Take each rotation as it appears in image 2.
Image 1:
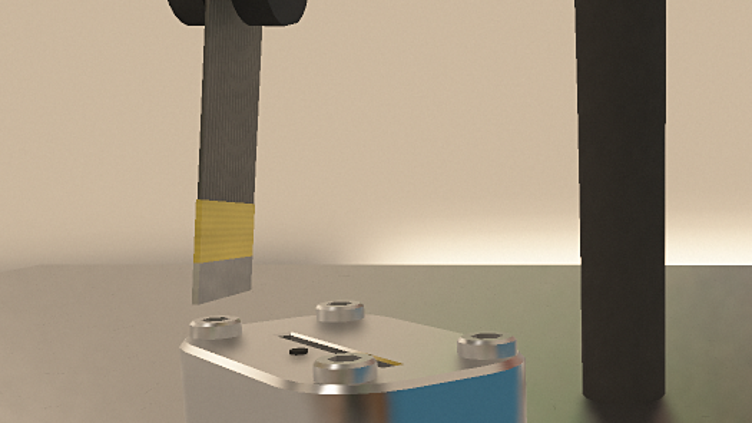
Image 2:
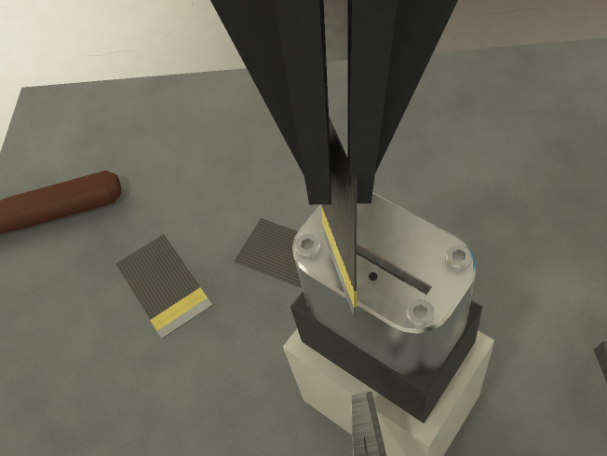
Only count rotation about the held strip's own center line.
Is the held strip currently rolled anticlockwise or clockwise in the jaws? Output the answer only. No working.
Anticlockwise
